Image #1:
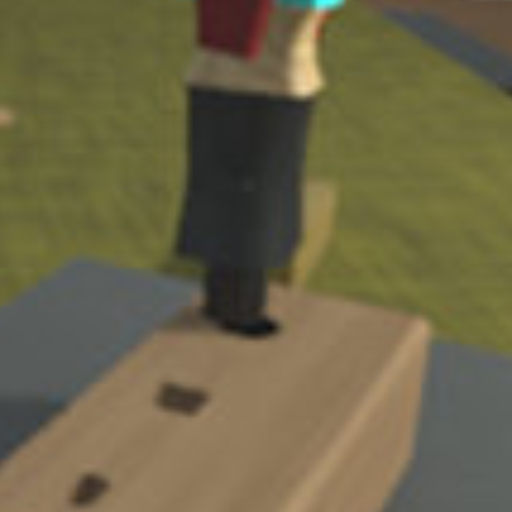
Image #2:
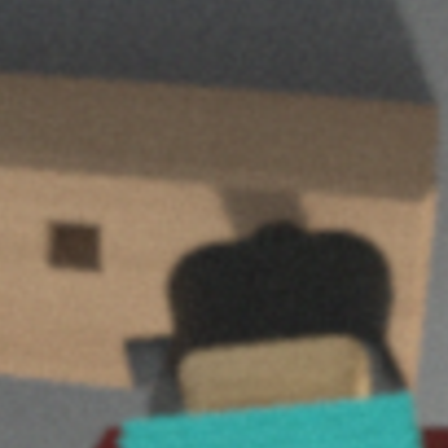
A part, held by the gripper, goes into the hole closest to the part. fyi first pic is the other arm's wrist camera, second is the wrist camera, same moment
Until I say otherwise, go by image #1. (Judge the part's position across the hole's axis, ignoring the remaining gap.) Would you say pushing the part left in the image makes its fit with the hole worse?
Yes
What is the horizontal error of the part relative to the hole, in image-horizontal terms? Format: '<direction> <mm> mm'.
left 3 mm
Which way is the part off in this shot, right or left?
It's off to the left.
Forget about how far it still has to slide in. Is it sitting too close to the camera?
No
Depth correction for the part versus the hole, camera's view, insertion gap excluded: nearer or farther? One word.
nearer
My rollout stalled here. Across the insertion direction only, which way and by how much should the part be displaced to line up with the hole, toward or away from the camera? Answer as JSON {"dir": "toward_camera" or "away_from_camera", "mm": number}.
{"dir": "toward_camera", "mm": 1}
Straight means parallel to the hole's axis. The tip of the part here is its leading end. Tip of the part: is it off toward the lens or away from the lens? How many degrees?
Toward the lens, 7°
